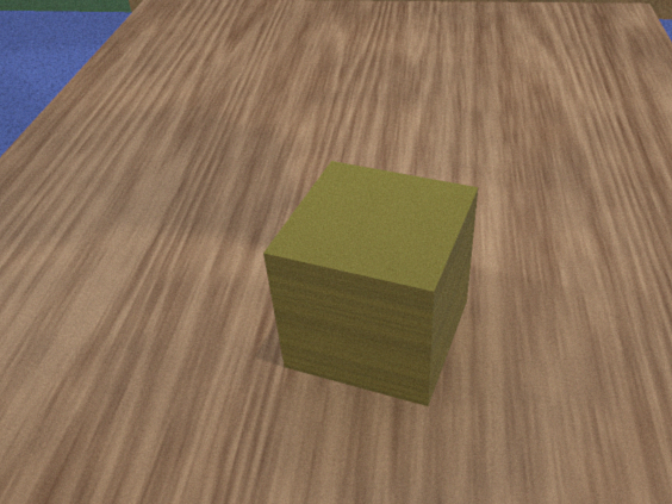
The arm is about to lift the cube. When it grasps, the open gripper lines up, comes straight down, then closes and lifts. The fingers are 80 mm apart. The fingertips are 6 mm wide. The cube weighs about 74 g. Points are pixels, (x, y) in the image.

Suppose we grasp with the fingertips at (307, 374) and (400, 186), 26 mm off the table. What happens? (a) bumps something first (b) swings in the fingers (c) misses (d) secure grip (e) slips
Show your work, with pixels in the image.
Way in: clear.
The fingers overlap it by 17 mm from their tips.
Width at the pads: 43 mm
Once gripped, the pads press on it head-on.
Weight: about 74 g
Center of mass: (378, 280), 5 mm horizontally from the middle of where it's gripped
The pads can hold that.
Answer: d
